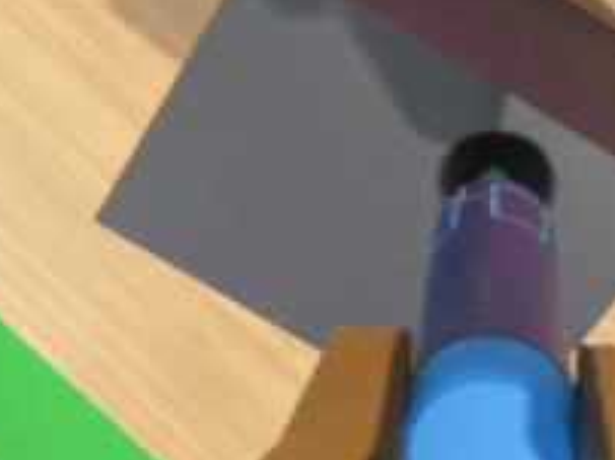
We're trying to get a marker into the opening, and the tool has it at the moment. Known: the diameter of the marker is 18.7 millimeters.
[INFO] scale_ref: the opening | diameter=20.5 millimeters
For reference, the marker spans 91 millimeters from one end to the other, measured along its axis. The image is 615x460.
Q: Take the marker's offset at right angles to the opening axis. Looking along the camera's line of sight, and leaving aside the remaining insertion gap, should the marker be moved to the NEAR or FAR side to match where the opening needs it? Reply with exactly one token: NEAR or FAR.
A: FAR
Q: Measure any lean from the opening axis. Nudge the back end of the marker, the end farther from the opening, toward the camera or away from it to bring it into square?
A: Away from it
